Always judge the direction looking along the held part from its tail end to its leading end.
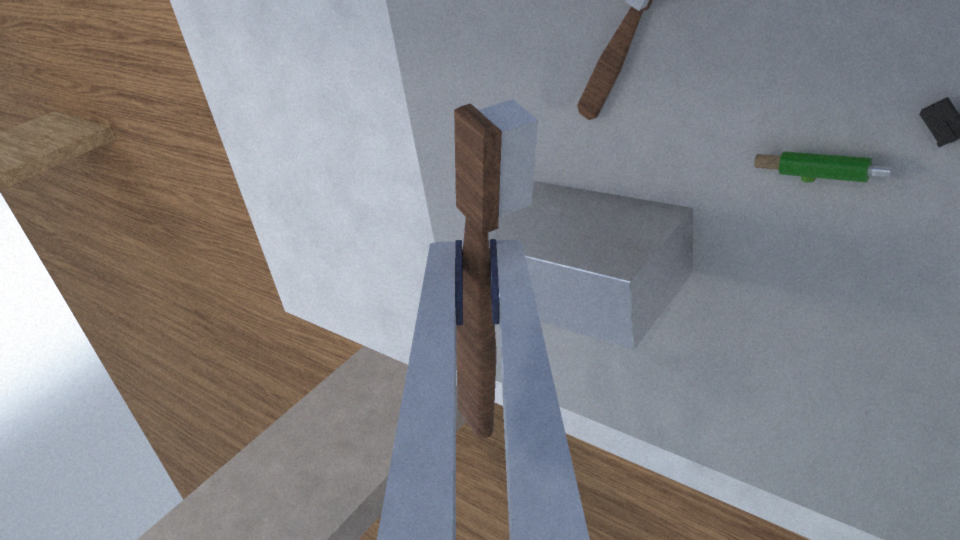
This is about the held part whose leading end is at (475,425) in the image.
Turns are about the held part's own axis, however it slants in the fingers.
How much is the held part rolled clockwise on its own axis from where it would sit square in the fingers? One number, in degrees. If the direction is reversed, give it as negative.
-30
